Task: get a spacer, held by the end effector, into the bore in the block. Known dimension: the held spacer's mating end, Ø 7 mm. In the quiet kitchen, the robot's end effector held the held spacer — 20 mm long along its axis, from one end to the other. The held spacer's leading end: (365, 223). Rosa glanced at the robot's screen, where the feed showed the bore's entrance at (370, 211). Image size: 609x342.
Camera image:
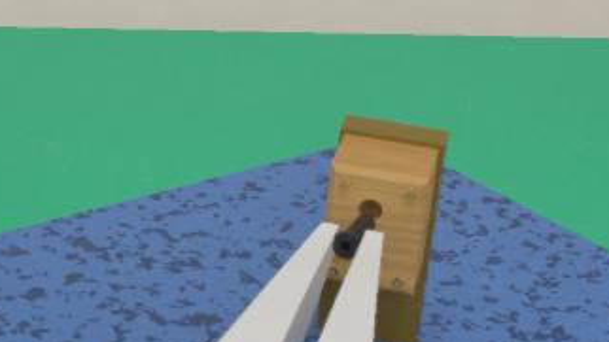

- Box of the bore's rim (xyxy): [358, 201, 381, 221]
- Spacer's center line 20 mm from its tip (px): (345, 245)
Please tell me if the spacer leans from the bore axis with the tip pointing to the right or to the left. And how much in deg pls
Right, 10.4 deg
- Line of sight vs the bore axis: 26.0 deg
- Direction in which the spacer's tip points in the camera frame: [0.41, -0.34, 0.85]
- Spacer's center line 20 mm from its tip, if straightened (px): (356, 249)
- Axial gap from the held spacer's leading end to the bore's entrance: 9.4 mm
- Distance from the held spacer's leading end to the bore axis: 0.0 mm
